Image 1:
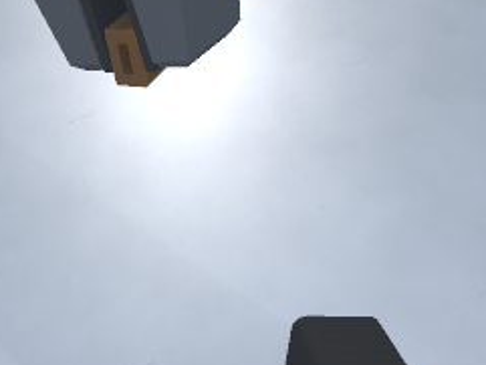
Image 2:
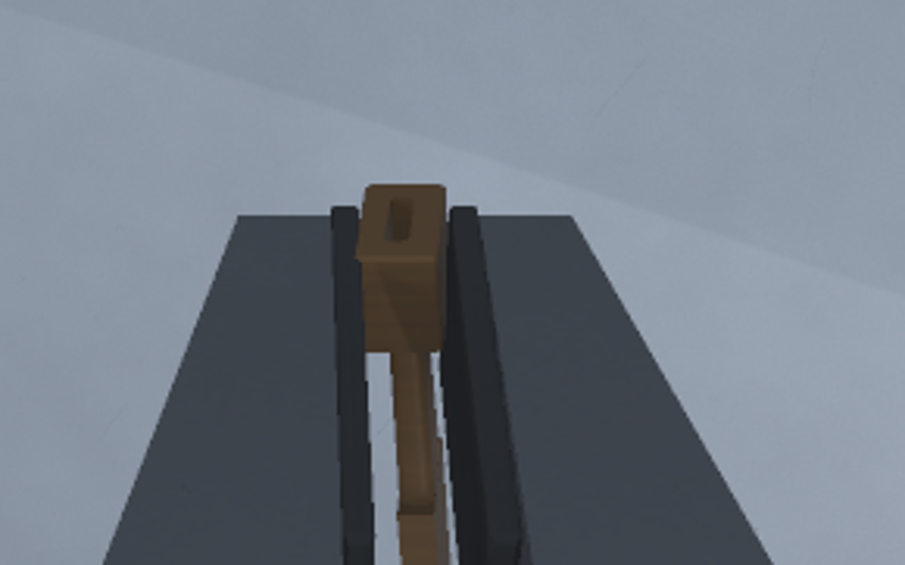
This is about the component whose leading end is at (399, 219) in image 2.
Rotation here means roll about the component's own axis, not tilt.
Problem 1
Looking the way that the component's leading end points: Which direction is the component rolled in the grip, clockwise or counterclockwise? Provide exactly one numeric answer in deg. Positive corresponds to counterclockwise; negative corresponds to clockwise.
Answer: 7.8
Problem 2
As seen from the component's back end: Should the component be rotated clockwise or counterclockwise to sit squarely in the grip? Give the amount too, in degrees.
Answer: 7.8° clockwise
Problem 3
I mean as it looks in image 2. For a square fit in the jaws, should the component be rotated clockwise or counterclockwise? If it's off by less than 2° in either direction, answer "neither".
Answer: counterclockwise
